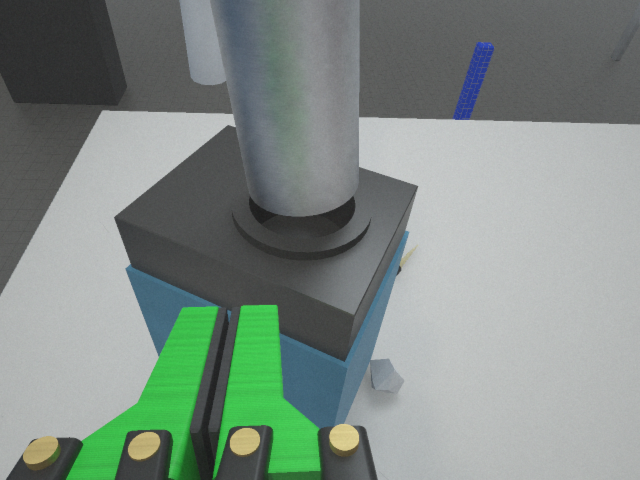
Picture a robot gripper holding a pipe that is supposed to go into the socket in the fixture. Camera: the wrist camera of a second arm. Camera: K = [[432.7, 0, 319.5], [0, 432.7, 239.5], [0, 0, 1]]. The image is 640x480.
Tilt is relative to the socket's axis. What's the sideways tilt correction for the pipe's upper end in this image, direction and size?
Right, 7°
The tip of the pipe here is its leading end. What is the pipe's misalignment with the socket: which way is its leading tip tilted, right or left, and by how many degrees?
Right, 7 degrees
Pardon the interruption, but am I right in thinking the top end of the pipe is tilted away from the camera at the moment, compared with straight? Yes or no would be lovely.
Yes
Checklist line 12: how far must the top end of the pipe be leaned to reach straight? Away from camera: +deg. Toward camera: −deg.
-3°
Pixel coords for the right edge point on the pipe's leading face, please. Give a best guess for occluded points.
[358, 179]
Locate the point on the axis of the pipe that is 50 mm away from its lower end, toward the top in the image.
[288, 29]
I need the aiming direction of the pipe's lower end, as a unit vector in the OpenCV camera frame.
[0.06, 0.74, 0.67]
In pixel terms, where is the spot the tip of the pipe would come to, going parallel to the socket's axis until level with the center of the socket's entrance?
[302, 200]
